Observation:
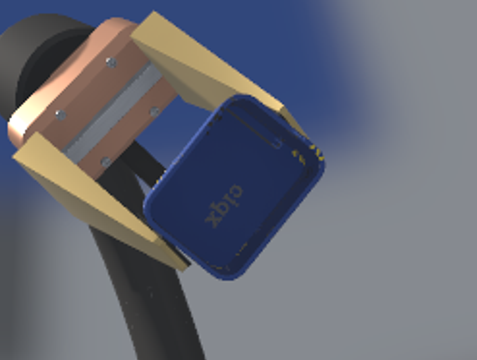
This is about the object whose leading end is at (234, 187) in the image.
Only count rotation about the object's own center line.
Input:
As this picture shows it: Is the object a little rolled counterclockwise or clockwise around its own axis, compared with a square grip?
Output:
counterclockwise
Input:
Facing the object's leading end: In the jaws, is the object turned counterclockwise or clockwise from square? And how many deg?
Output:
counterclockwise, 6°
